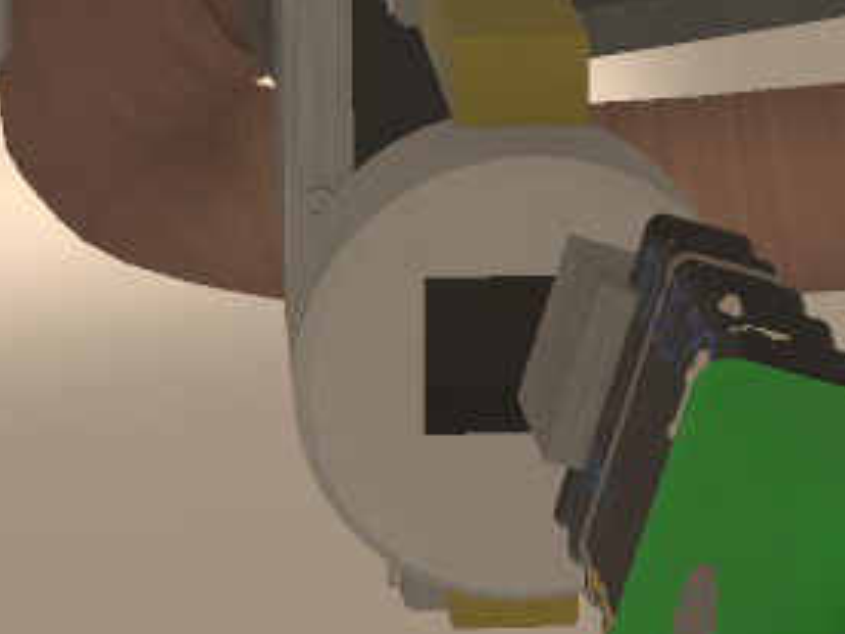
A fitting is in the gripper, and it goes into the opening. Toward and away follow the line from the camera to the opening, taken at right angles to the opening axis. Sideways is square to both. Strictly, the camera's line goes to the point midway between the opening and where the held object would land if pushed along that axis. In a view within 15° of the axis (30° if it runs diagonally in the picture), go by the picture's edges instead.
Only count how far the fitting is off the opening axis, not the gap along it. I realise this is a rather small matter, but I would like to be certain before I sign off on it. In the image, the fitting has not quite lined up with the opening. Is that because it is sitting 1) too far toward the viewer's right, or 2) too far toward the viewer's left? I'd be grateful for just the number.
1
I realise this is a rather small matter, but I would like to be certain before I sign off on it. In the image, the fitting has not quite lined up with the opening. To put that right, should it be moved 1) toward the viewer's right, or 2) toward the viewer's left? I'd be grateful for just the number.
2
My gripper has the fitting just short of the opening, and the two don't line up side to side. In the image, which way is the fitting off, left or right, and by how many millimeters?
Right, 9.6 mm
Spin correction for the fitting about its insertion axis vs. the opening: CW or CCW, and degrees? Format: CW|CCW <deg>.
CCW 17
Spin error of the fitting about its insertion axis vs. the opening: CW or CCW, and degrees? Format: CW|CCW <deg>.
CW 17
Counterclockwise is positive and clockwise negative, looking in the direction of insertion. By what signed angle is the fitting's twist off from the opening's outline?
-17°
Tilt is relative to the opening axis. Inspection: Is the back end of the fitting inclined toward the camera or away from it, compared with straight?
The back end is inclined 2° toward the camera.
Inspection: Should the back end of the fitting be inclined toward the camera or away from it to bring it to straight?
The back end should be inclined 2° away from the camera.
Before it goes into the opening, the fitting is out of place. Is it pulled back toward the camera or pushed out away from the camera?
Pulled back
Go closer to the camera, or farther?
Farther.
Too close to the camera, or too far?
Too close.
